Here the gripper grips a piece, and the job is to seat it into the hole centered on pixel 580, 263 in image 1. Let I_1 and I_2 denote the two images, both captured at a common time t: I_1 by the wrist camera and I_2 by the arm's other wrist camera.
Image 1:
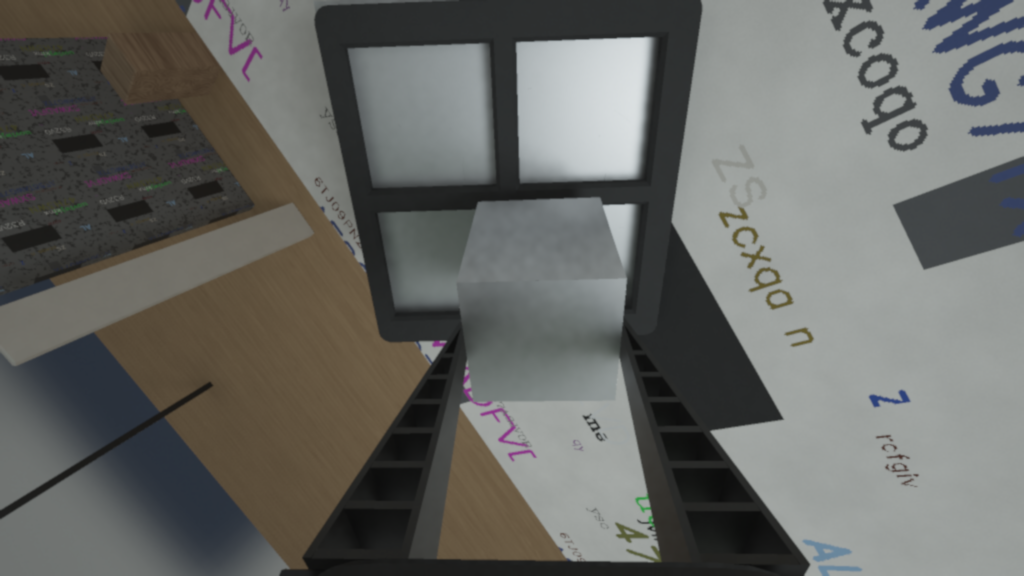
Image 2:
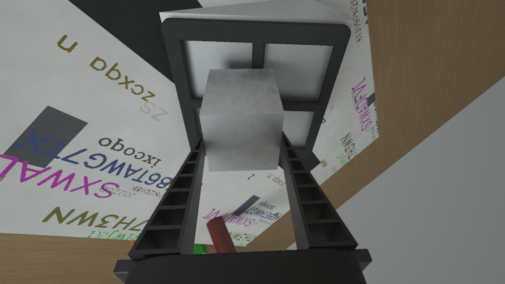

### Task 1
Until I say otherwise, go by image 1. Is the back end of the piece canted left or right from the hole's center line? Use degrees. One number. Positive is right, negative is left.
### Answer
-4
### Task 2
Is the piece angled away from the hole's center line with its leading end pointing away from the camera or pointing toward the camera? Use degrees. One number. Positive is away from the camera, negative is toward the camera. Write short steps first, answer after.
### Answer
Leading end at [539, 253]
50 mm back along its center line: [541, 308]
If it were straight, that would be at [546, 302]
The difference has a component of 5.2 px away from the camera
At about 2.01 px/mm, that's 5.2 / 2.01 = 2.6 mm
Its back end leans asin(2.6 / 50) = 3° that way, so its leading end points toward the camera
So: -3
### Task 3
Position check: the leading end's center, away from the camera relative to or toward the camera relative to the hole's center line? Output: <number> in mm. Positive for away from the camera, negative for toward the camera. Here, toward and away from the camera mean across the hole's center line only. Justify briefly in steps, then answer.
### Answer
Image 1: leading end at [539, 253], hole at [580, 263]
Image 2: leading end at [241, 96], hole at [219, 75]
Let g be the gap along the axis, d the offset away from image 1's camera, and s the offset to the right in image 1
s ≈ -19.9 mm
In image 1 it looks -11.3 mm out along the axis: 0.46 g + 0.89 d + 0.07 s = -11.3
In image 2 it looks 14.9 mm out along the axis: 0.5 g - 0.77 d + 0.4 s = 14.9
Solving: g = 15.9 mm, d = -19.4 mm
So: -19.4
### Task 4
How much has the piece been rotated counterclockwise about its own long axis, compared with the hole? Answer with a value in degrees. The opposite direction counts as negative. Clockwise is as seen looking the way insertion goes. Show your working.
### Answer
Across its leading end, its midline runs from [483, 255] to [597, 251]
Matched to the hole, that would run from [483, 253] to [597, 252]
So it's rolled about 1° counterclockwise
So: 1
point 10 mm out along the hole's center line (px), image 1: [582, 271]
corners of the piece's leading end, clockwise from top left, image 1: [478, 201], [600, 197], [594, 299], [488, 301]
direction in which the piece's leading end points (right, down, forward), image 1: [0.04, -0.54, 0.84]
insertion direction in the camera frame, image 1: [-0.01, -0.48, 0.88]
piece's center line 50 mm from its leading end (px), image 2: [242, 126]
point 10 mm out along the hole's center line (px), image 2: [218, 80]
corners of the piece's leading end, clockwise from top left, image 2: [209, 69], [272, 68], [268, 119], [215, 120]
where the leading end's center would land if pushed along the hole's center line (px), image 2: [242, 88]
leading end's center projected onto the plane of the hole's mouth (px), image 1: [538, 241]
